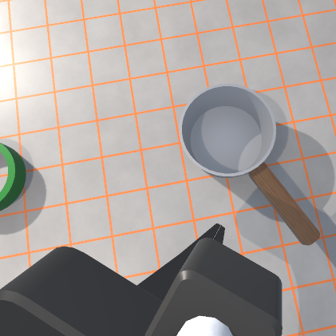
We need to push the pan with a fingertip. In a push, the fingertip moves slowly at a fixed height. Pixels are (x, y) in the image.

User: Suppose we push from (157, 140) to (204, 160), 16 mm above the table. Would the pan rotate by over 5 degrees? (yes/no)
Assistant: yes
